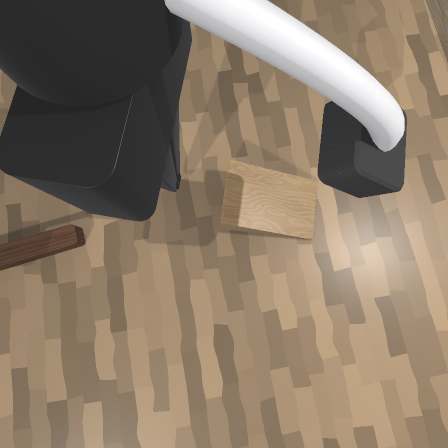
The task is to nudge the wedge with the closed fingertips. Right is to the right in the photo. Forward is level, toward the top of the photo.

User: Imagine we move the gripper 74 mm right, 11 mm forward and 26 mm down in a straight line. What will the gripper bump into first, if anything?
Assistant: The wedge
